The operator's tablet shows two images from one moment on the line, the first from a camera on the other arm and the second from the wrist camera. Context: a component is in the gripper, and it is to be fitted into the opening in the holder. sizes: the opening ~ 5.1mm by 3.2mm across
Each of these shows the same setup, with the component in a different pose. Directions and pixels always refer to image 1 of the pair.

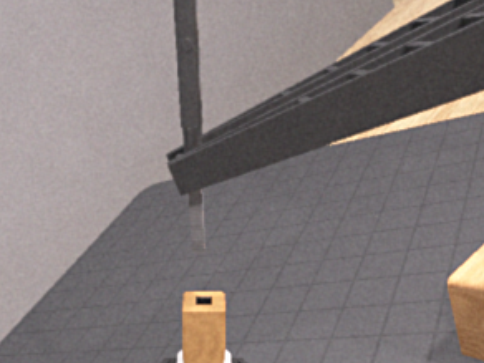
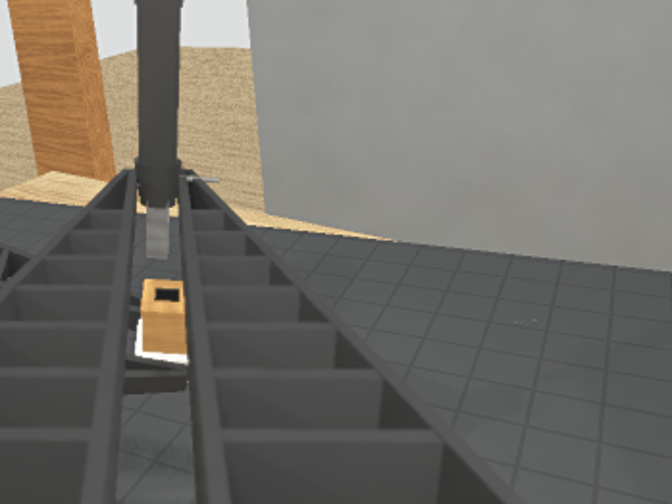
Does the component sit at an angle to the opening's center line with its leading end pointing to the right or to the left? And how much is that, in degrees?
Right, 3°

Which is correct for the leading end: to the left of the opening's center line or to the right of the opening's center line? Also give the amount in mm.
Left, 1 mm
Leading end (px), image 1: (198, 251)
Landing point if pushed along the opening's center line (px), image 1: (198, 304)
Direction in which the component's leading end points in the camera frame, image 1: [0.05, 0.91, 0.42]

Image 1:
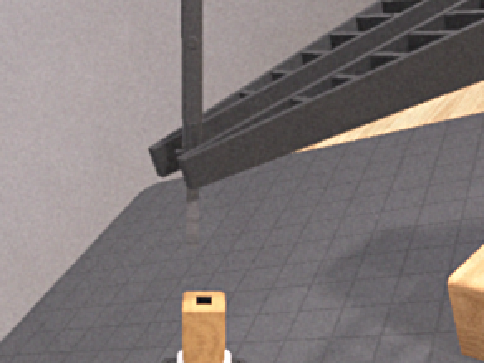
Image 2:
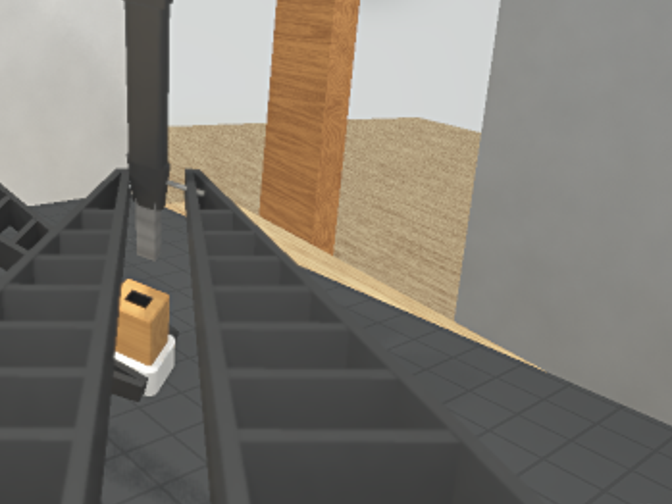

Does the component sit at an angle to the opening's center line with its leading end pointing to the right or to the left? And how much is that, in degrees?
0°

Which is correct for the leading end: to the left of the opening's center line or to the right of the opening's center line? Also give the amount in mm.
Left, 2 mm
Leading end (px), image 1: (192, 245)
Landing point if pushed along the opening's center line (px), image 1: (193, 298)
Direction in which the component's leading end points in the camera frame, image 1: [0.00, 0.91, 0.42]

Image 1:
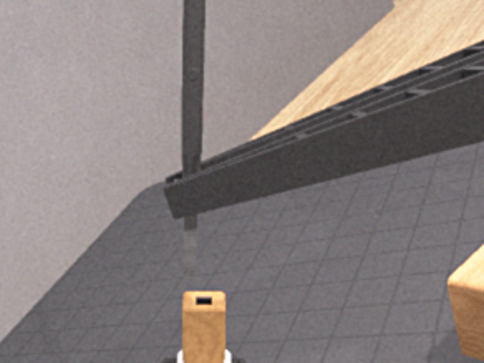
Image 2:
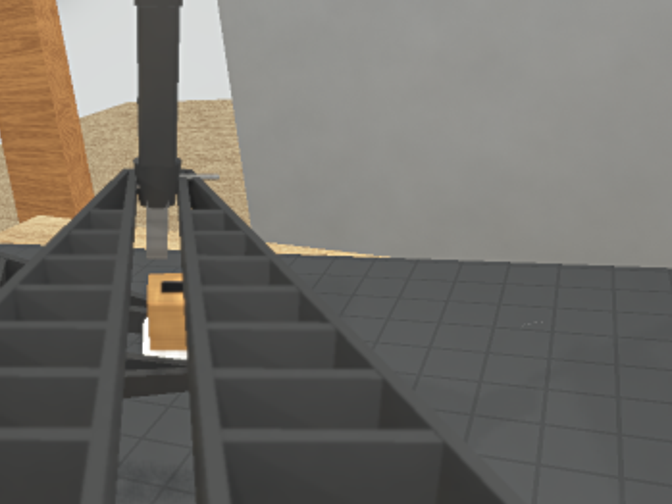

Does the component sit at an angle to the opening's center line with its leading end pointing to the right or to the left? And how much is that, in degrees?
Left, 1°

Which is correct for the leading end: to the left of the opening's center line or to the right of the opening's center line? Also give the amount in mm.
Left, 3 mm
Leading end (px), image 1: (189, 275)
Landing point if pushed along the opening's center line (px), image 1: (189, 306)
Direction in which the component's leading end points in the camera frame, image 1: [-0.03, 0.92, 0.39]

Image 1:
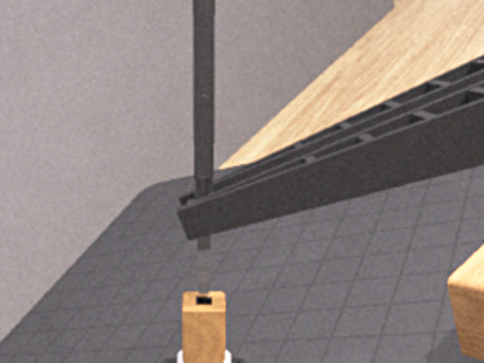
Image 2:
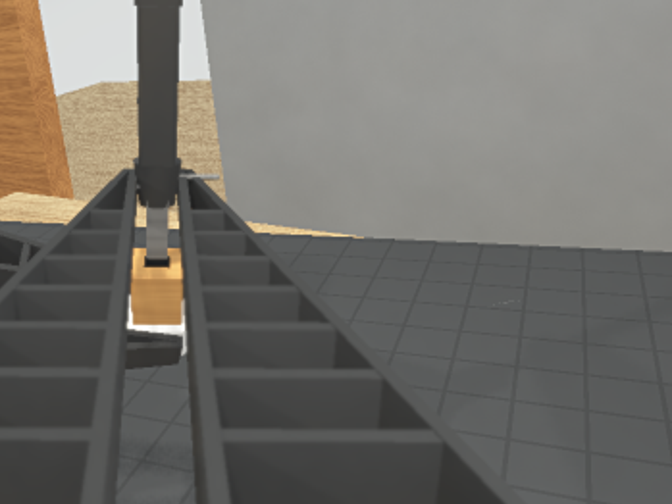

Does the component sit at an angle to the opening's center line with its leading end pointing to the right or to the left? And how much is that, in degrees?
0°

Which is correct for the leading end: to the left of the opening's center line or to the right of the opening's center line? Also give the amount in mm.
0 mm
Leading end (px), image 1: (203, 290)
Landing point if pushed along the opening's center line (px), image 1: (203, 300)
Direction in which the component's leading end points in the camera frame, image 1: [0.00, 0.91, 0.42]

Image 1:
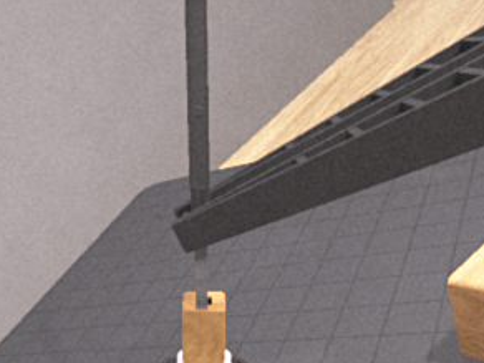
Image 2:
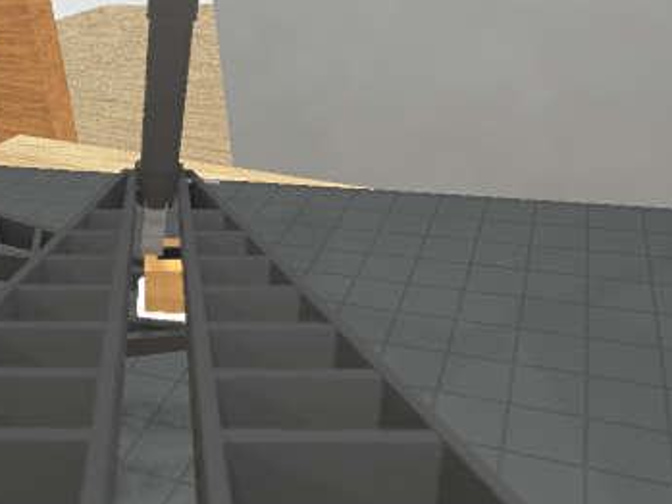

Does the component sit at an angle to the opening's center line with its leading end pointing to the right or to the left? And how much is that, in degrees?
Right, 1°

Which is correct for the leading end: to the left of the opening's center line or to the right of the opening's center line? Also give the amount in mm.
0 mm
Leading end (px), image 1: (202, 305)
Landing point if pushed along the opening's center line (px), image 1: (202, 306)
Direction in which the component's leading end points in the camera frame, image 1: [0.02, 0.93, 0.37]
